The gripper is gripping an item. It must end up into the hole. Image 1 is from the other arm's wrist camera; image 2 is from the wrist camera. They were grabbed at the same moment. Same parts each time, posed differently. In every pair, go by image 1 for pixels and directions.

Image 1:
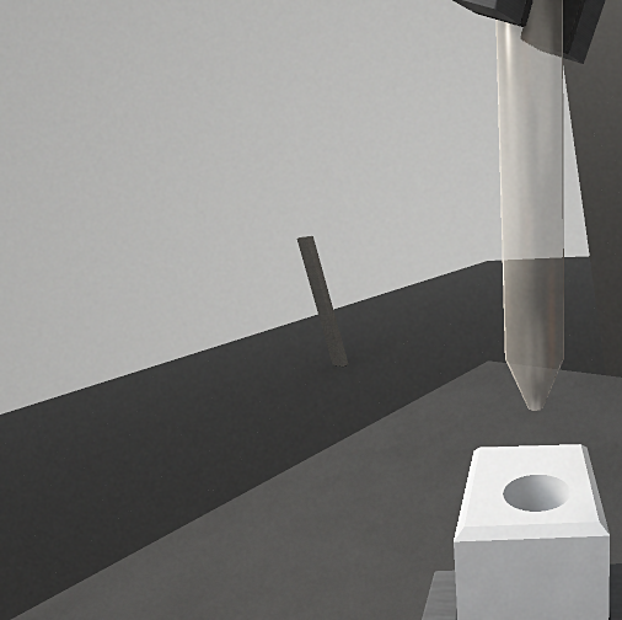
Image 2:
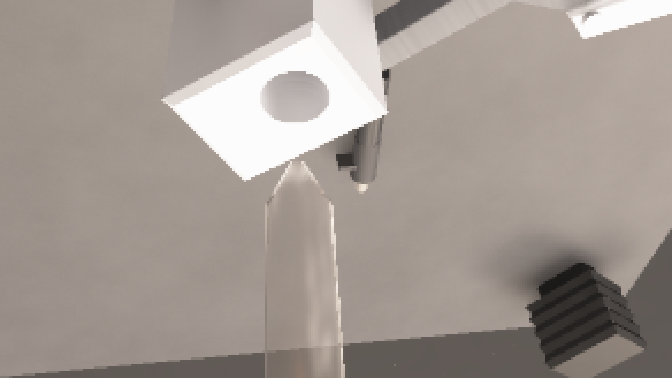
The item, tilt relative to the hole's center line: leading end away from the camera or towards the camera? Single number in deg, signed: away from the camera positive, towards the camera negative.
0.0

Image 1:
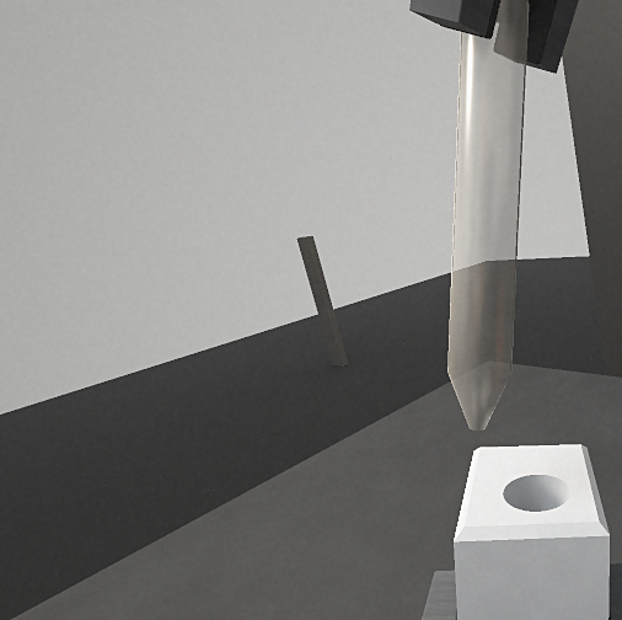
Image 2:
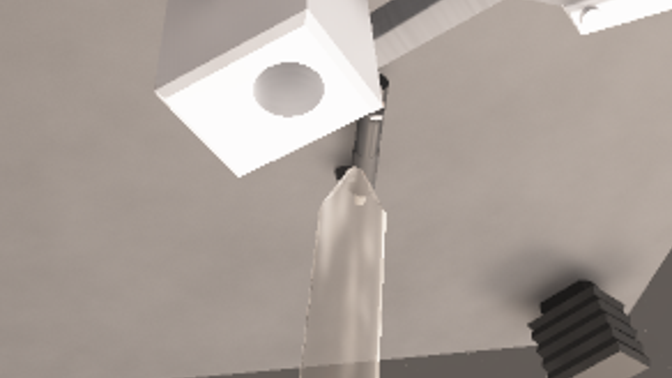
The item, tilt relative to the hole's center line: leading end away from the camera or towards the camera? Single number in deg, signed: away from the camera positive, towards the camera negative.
-6.3

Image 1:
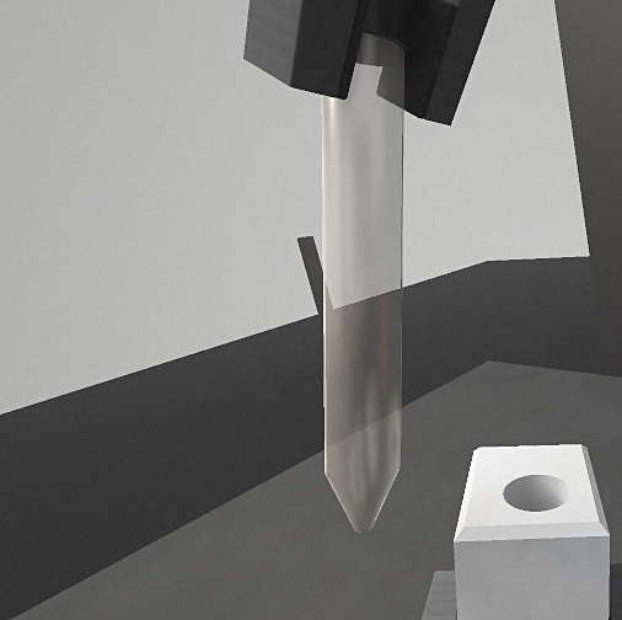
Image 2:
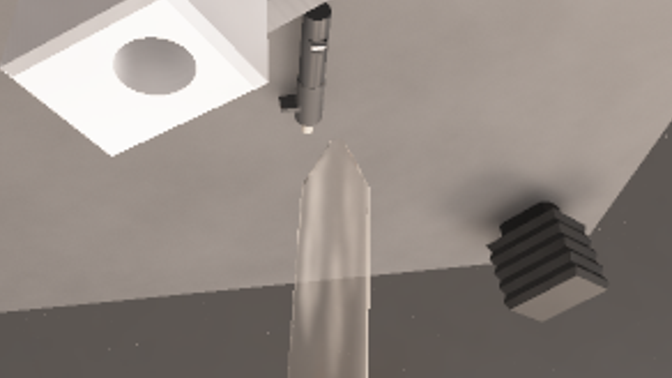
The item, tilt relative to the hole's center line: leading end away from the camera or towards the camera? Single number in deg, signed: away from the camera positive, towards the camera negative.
-3.9

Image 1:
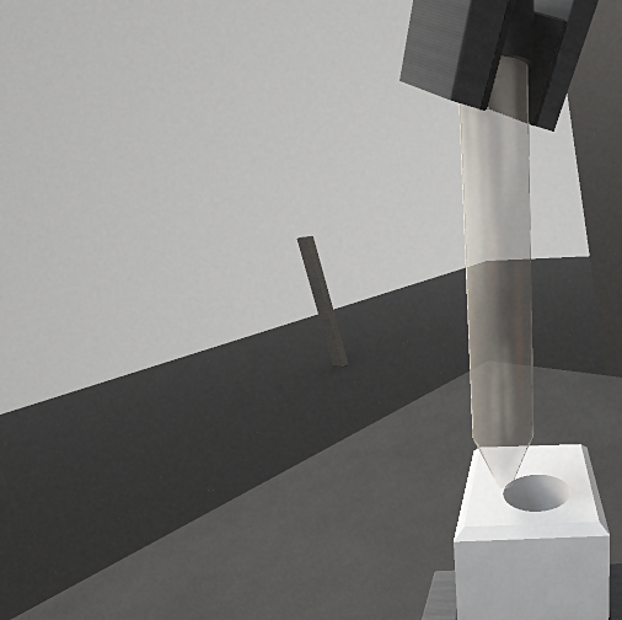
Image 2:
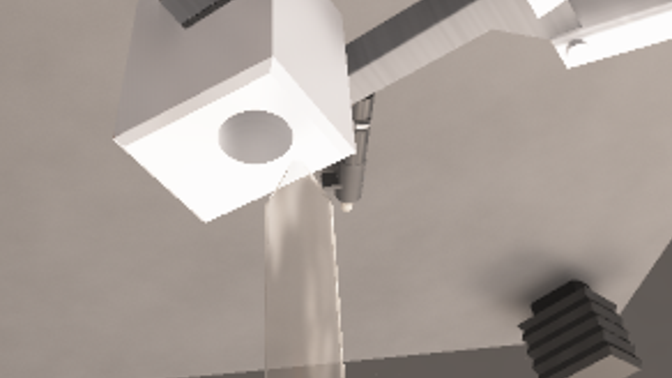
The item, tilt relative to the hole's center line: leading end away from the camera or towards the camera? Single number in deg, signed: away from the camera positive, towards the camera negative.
0.0

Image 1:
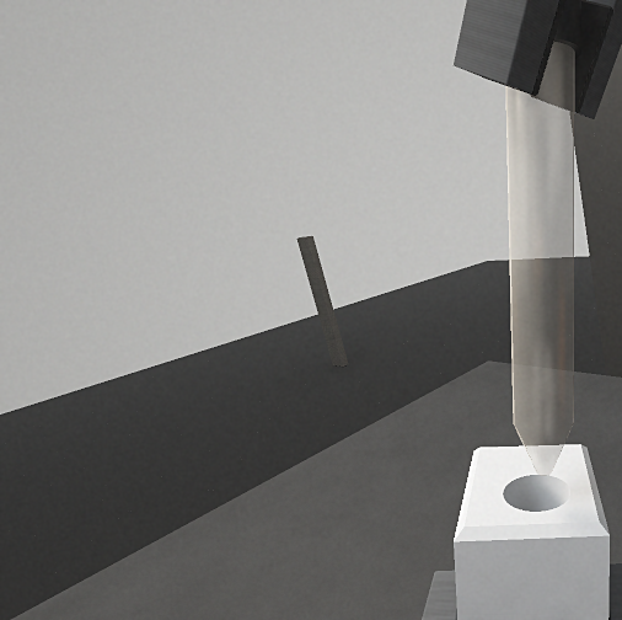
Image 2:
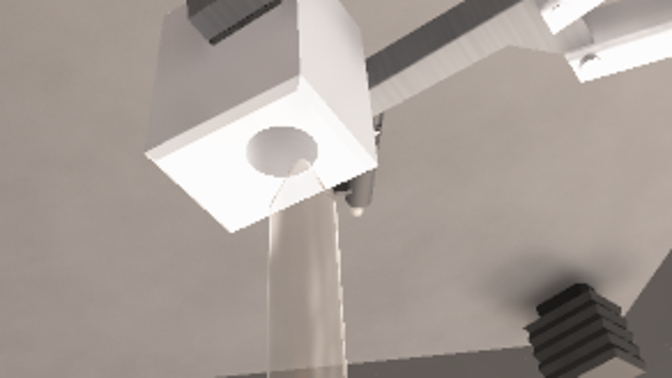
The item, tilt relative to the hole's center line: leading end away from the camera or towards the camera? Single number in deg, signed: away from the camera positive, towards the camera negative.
-0.5

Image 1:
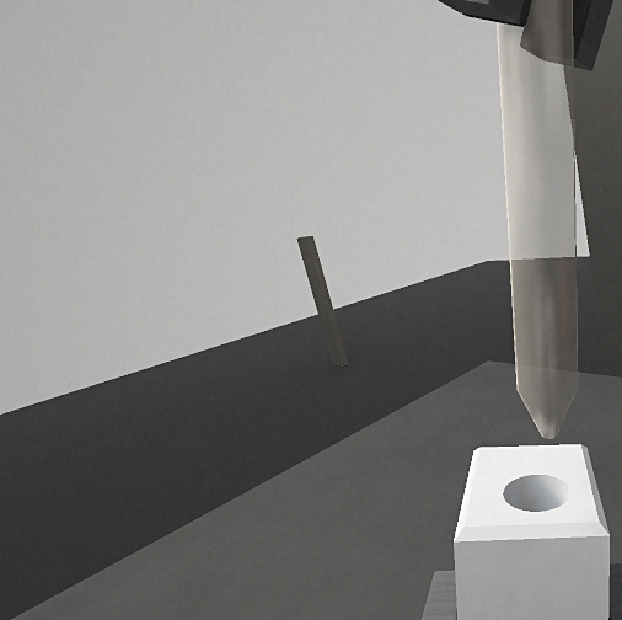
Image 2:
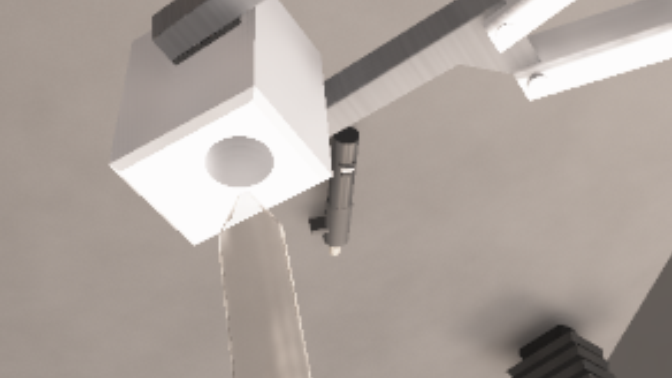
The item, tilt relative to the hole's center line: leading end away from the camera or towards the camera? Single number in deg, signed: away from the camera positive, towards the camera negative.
6.6
